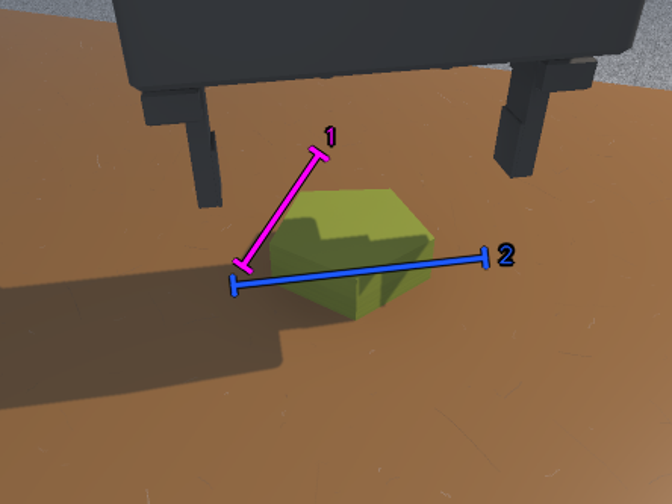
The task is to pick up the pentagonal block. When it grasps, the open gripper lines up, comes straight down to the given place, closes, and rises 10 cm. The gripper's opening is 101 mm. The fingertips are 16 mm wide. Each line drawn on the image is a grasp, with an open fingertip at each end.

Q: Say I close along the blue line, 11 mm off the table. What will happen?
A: It's held firmly, and lifts cleanly.
